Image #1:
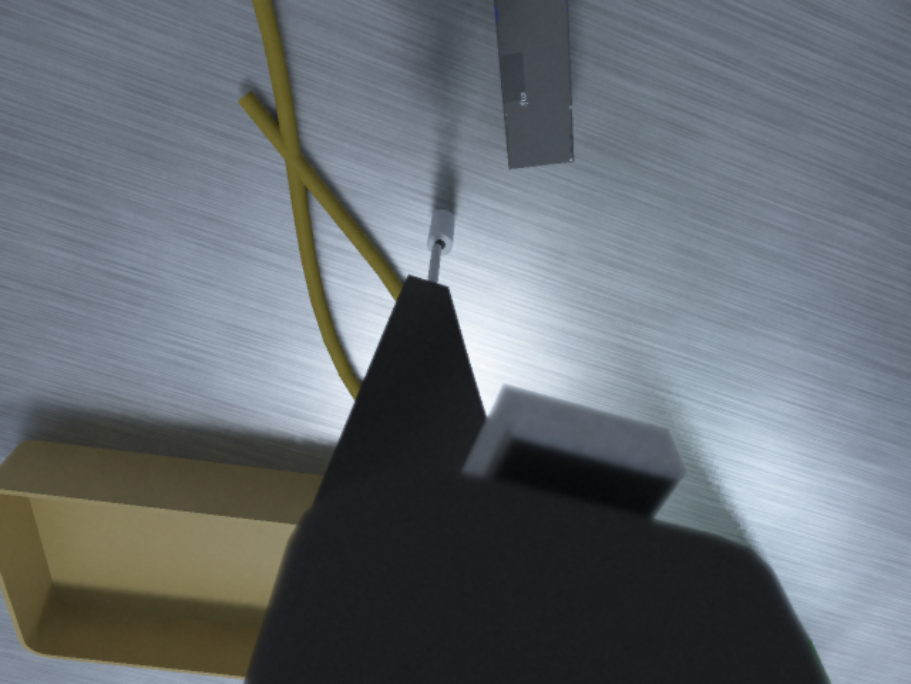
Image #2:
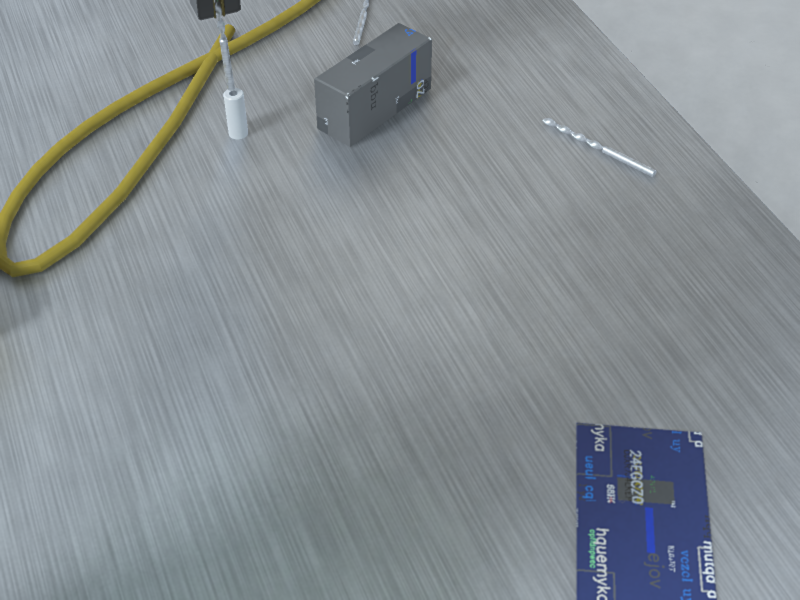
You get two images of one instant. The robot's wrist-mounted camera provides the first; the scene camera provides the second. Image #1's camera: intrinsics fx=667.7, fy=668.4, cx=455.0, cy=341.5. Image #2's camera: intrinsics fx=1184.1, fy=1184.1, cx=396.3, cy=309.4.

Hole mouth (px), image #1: [439, 244]
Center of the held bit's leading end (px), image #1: [436, 247]
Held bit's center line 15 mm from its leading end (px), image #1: [434, 269]
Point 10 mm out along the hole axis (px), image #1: [437, 257]
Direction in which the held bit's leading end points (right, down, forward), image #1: [0.03, -0.55, 0.83]
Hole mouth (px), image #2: [233, 93]
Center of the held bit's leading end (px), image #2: [231, 88]
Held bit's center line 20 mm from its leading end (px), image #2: [224, 48]
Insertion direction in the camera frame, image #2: [0.00, 0.68, 0.73]
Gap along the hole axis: 2 mm
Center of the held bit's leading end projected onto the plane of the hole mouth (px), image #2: [231, 92]
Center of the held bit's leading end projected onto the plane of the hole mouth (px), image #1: [437, 245]
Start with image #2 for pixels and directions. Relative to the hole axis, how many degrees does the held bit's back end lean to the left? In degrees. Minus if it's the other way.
2
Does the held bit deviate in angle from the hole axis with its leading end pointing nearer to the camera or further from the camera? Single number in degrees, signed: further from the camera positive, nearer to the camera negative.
2
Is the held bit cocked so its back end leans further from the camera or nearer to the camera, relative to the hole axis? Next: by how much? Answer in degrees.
Nearer, 2°
